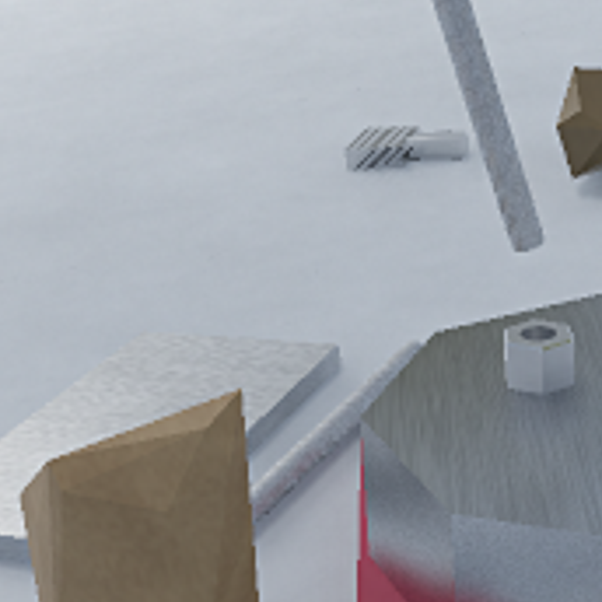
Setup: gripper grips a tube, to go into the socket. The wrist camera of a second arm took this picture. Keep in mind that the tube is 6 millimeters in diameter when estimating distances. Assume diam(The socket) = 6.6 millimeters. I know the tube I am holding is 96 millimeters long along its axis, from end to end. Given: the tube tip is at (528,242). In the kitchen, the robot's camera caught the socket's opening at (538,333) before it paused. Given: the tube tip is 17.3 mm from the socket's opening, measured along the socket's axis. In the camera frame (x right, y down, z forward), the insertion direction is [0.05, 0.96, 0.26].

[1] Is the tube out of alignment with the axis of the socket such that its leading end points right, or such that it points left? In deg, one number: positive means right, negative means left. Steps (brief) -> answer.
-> Leading end at (528,242)
30 mm back along its center line: (480,93)
If it were straight, that would be at (522,79)
The difference has a component of 41.9 px left
At about 5.85 px/mm, that's 41.9 / 5.85 = 7.2 mm
Its tail end leans asin(7.2 / 30) = 14° that way, so its leading end points right
Final answer: +14
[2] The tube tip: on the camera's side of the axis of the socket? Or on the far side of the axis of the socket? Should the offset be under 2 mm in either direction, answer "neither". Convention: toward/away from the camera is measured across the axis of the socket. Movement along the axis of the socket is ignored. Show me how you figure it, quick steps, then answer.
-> Leading end at (528,242), socket at (538,333)
Gap along the axis ≈ 17.3 mm
Pushed straight in, it lands at (531,333)
Its miss has a component of 0.4 px away from the camera
Scale that way ≈ 2.26 px/mm
Offset = 0.4 / 2.26 = 0.2 mm
Final answer: neither
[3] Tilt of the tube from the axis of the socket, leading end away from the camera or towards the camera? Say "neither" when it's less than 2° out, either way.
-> Away
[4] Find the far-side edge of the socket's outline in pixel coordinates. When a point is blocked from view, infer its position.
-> (537,326)
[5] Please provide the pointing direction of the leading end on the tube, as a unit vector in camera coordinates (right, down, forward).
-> [0.29, 0.88, 0.37]
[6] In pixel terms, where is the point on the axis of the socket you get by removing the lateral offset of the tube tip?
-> (534,243)
